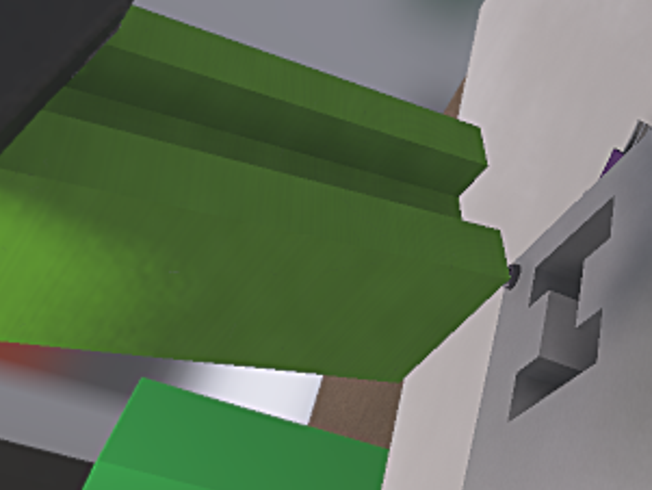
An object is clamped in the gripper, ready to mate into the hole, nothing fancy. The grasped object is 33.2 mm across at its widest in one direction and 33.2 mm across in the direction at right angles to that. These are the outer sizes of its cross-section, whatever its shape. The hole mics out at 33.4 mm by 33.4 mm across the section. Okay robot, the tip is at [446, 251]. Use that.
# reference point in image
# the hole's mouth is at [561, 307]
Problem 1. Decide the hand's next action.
Tilt the object's tail end 7° up in the image and 18° away from the camera, pivoting on its tip. Roll it 12° clockwise, as seen from its tail end. Move the object 2.0 mm down in the image and 1.2 mm towards the camera. Then guide it straight in.
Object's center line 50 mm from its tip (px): [151, 184]
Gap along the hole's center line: 24.5 mm
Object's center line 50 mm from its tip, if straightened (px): [165, 143]
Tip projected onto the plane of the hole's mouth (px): [563, 296]
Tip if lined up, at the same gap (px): [443, 262]
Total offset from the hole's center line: 2.3 mm
